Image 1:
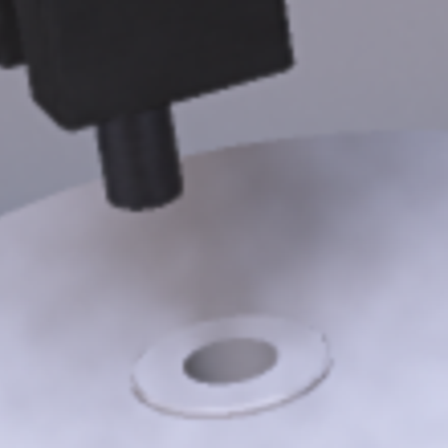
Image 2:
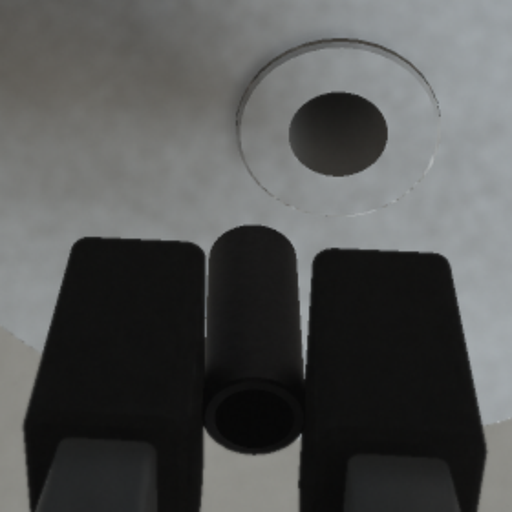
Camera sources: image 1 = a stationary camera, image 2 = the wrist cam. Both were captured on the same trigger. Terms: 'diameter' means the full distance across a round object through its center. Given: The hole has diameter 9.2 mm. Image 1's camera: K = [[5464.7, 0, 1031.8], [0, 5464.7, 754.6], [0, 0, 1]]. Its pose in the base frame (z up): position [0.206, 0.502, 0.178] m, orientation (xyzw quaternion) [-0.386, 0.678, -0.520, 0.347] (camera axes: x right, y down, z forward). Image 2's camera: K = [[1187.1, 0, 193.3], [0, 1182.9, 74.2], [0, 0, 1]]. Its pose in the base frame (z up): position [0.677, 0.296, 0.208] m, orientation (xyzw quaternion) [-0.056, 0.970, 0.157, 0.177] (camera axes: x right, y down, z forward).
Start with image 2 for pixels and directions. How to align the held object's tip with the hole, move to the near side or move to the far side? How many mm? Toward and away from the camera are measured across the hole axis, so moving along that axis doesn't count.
near side, 2.7 mm

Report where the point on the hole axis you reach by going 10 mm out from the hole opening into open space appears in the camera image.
[342, 194]

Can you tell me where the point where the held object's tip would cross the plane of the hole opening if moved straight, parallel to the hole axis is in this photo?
[257, 160]

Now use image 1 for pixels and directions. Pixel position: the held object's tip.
[145, 192]

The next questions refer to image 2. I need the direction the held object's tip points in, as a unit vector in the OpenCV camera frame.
[0.04, -0.47, 0.88]

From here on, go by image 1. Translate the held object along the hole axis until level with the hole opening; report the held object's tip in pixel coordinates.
[170, 340]

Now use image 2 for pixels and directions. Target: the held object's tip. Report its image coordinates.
[252, 260]

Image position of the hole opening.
[338, 135]

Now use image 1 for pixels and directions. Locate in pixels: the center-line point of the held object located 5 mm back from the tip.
[137, 145]

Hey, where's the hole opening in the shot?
[230, 361]

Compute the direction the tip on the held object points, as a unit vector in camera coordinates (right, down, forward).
[0.05, 0.83, 0.56]

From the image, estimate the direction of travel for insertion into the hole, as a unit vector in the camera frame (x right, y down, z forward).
[0.07, 0.84, 0.53]

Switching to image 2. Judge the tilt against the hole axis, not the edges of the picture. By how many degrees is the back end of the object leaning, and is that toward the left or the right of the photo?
2°, toward the right.

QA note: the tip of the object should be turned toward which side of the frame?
Right

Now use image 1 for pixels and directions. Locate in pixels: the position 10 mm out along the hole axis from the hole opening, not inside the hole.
[215, 267]

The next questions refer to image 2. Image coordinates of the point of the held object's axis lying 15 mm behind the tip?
[253, 387]

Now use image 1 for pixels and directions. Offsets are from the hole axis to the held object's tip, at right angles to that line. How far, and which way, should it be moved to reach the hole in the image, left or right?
5.2 mm right

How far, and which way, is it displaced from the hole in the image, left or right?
5.2 mm left
